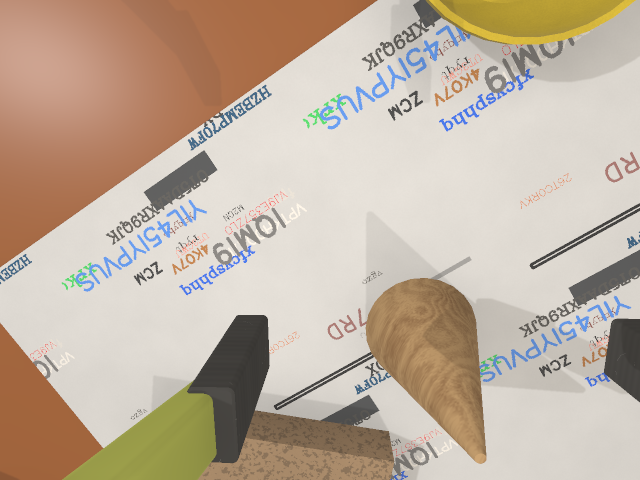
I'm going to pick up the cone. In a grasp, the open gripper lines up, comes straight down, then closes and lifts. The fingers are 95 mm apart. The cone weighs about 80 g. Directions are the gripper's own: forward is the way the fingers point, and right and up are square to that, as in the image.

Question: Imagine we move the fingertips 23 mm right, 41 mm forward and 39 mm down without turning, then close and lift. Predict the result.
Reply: It slips out as the fingers close.

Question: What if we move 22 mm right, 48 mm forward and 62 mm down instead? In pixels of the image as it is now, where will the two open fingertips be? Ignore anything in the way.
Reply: [342, 423] and [565, 429]

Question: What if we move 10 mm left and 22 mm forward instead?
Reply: [253, 312] and [533, 315]

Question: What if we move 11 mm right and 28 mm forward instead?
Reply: [311, 307] and [585, 309]

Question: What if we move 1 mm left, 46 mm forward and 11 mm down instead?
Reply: [287, 314] and [523, 317]
